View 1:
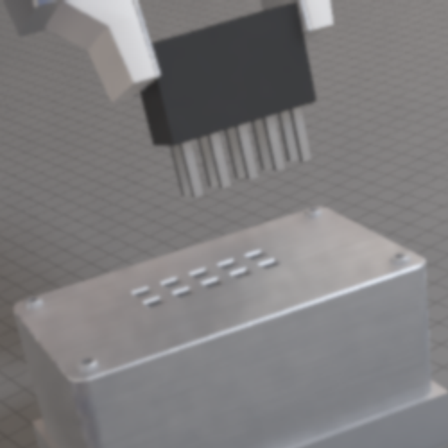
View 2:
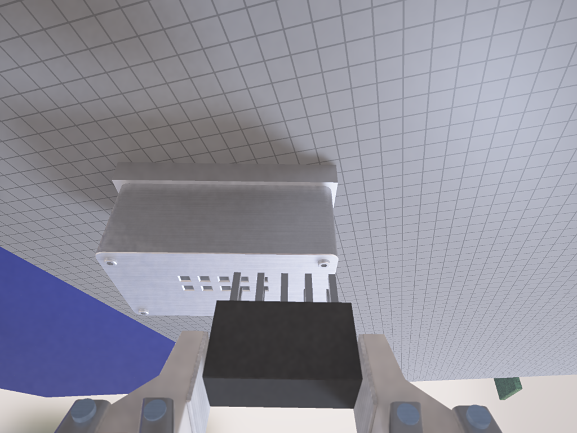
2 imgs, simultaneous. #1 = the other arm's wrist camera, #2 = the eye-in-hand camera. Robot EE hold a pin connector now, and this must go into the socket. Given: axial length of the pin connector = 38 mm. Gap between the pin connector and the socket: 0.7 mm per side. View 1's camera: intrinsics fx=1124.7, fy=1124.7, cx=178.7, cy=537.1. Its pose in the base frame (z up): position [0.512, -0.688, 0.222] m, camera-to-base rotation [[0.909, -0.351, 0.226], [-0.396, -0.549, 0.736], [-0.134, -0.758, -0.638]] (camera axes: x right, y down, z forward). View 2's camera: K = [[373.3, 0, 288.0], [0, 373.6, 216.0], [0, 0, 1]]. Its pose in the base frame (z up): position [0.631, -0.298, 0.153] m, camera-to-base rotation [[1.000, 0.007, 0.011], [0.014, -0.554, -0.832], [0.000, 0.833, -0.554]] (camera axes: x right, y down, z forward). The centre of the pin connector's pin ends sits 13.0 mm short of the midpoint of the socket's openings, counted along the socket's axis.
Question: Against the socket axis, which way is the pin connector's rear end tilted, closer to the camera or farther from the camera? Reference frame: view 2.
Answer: closer
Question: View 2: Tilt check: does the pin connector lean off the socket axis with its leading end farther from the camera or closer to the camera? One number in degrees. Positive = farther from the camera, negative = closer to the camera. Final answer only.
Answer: 11
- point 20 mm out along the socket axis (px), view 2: (219, 330)
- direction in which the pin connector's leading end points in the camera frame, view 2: [0.01, -0.64, 0.77]
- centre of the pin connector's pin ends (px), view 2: (284, 283)
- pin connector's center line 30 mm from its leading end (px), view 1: (219, 60)
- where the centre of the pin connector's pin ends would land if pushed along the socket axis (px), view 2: (284, 251)
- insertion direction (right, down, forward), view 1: [0.17, 0.80, 0.57]
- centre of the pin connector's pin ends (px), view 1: (246, 177)
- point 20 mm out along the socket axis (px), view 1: (193, 200)
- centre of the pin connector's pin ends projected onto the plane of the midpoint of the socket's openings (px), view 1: (252, 224)
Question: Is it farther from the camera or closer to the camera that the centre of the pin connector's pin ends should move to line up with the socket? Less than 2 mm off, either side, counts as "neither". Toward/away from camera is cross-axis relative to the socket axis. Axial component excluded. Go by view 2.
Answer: farther
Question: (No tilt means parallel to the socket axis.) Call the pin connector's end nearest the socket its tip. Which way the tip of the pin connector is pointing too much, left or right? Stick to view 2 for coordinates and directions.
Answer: It points too much to the right.
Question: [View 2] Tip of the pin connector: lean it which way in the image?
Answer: Left
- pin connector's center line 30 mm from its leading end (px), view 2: (282, 364)
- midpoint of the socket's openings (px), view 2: (224, 284)
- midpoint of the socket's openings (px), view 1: (206, 277)
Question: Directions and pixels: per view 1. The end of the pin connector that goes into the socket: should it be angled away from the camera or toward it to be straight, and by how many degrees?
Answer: Away from the camera, 10°
